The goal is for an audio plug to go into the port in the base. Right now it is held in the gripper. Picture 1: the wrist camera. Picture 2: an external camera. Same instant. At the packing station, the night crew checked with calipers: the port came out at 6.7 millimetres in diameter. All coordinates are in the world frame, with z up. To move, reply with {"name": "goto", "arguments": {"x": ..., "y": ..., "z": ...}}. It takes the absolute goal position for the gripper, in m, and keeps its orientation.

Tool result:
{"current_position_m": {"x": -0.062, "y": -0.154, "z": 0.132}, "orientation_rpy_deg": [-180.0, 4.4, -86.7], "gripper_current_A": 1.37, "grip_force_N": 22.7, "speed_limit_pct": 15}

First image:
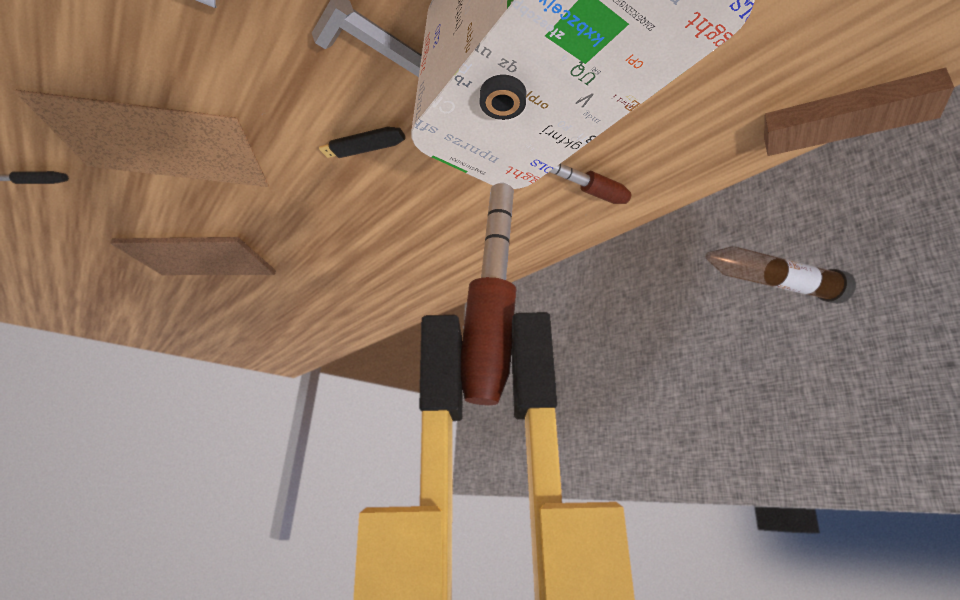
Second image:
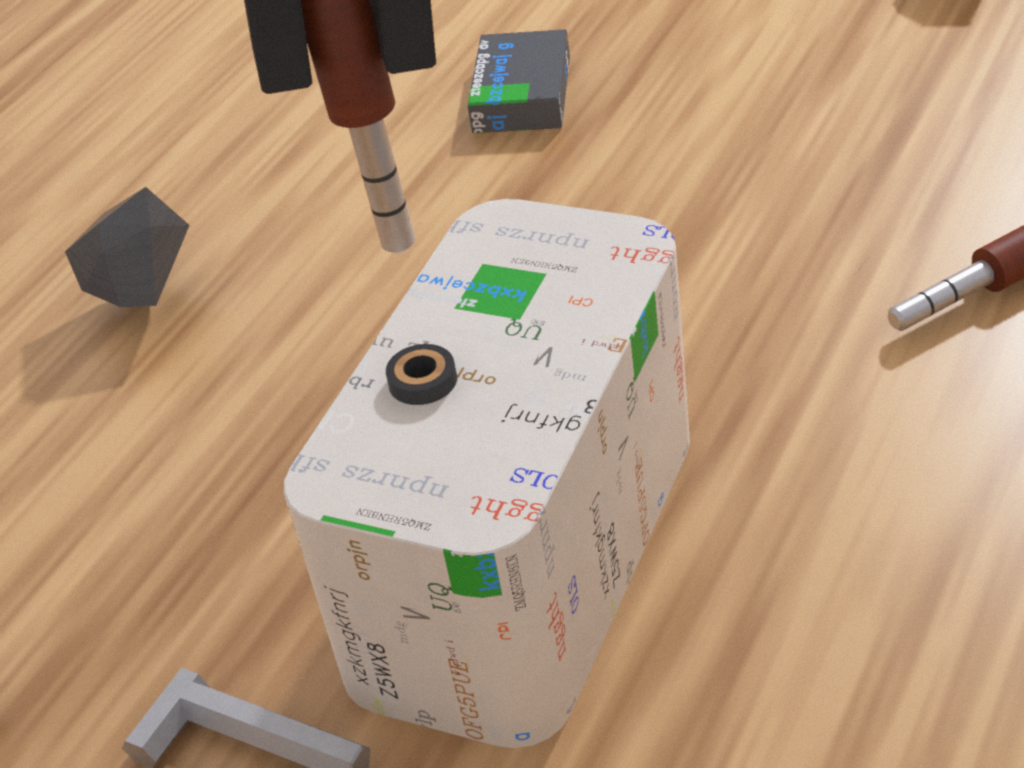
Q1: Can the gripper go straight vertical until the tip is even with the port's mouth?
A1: {"name": "goto", "arguments": {"x": -0.062, "y": -0.154, "z": 0.102}}
